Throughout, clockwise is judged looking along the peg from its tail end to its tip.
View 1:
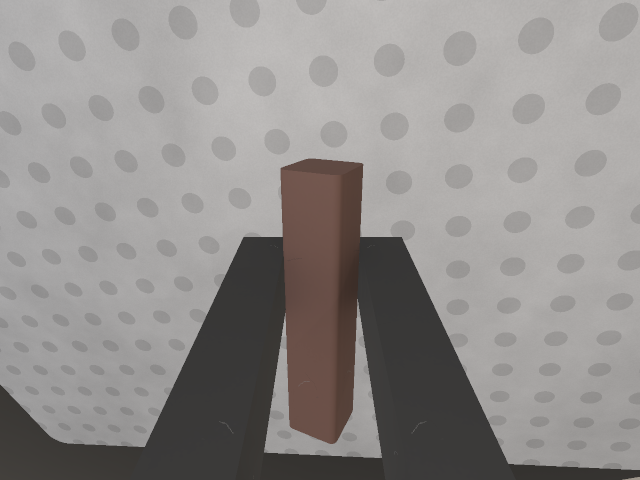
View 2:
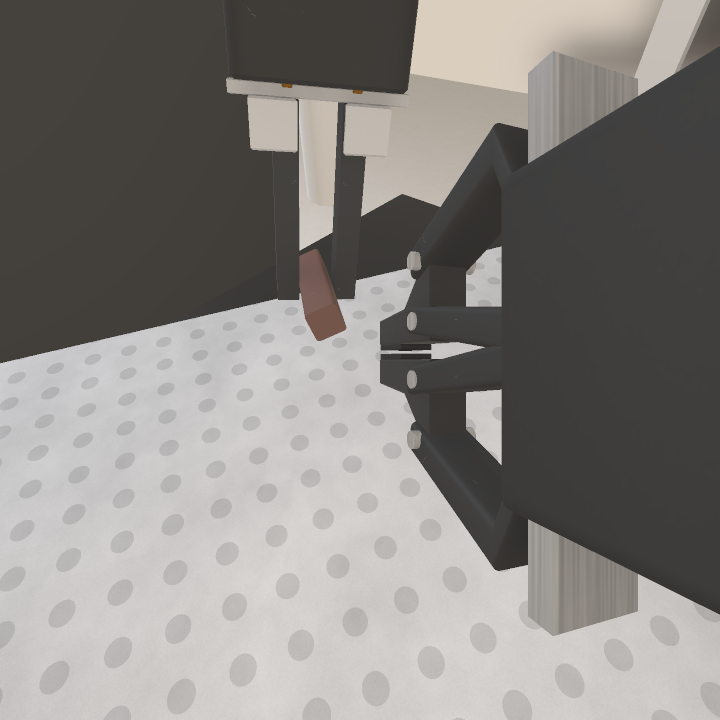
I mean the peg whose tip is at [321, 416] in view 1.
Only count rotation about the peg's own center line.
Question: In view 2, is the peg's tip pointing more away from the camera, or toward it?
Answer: Toward
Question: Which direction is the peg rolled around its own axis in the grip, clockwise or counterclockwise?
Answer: Clockwise
